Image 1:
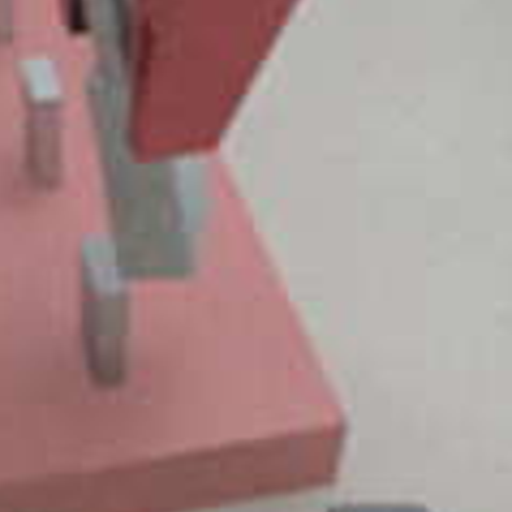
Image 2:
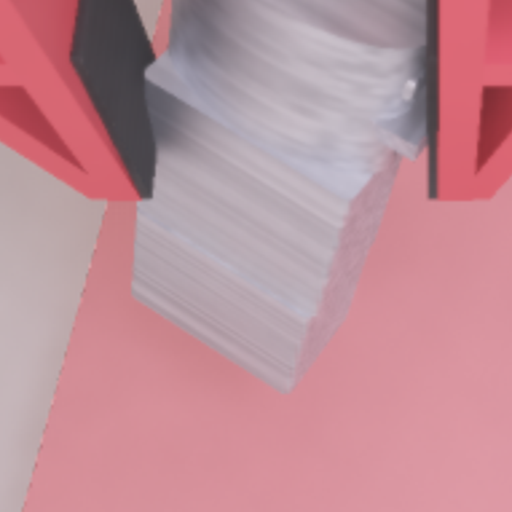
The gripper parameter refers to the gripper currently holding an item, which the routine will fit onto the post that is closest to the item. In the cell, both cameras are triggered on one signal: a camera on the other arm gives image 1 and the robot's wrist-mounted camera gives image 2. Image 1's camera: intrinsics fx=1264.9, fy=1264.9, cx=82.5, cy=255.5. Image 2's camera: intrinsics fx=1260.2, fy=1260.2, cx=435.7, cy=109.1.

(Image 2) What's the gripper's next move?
Swing the item's top 10° left and 6° toward the camera, pivoting on its leading end. Twist it 24° counterclockwise, as seen from its top. Move the item 3 mm right and 12 mm away from the camera. Then push it straight on.
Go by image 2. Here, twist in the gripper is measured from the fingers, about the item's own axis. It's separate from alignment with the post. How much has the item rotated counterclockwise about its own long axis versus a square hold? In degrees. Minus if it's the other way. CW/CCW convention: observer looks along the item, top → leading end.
-29
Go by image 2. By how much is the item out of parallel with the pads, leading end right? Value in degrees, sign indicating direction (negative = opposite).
-12
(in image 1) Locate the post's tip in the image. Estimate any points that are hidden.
(103, 263)
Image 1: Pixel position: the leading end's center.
(168, 240)
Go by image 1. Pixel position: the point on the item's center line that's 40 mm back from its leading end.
(135, 44)
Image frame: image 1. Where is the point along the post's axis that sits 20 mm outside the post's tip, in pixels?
(105, 177)
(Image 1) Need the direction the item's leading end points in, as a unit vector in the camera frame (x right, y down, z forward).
[0.17, 0.78, 0.61]
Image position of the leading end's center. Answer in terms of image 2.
(240, 304)
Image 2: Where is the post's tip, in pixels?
(250, 219)
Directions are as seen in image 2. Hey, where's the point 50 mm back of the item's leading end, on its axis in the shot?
(296, 24)
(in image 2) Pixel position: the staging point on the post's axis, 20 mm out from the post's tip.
(239, 141)
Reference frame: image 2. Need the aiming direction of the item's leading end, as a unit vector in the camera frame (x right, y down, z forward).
[-0.22, 0.61, 0.76]
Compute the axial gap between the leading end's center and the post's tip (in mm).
2 mm
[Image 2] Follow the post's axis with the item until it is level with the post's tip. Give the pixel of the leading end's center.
(241, 311)
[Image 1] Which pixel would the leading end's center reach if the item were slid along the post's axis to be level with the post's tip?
(167, 249)
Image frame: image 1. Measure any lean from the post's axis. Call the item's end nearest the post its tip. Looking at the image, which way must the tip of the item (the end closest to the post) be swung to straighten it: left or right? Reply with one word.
left
